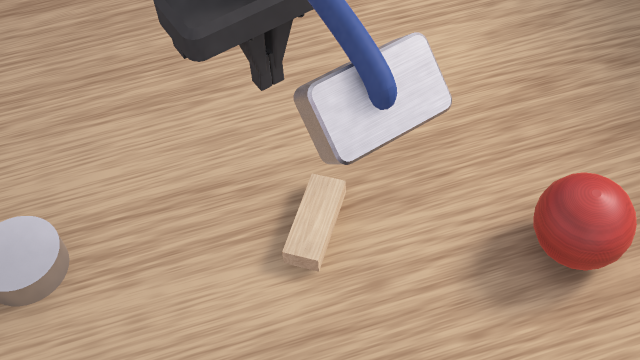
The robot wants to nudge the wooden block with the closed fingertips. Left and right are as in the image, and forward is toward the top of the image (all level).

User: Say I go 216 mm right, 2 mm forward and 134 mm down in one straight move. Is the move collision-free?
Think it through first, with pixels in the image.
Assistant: Path of the gripper's tip: [268, 80] to [560, 190]
Height above the table: 153 mm to 19 mm
After 240 mm, a finger hits the ball at [549, 187].
Answer: No.
